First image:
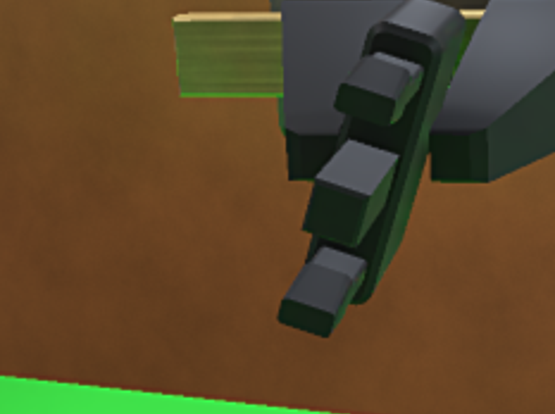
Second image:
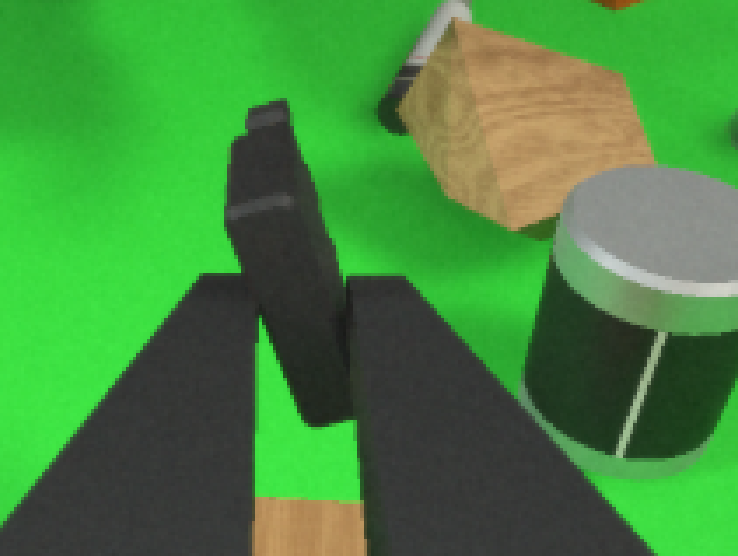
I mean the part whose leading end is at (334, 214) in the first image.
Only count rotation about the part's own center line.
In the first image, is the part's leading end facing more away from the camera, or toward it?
Toward
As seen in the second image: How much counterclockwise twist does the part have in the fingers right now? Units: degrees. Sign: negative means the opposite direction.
18
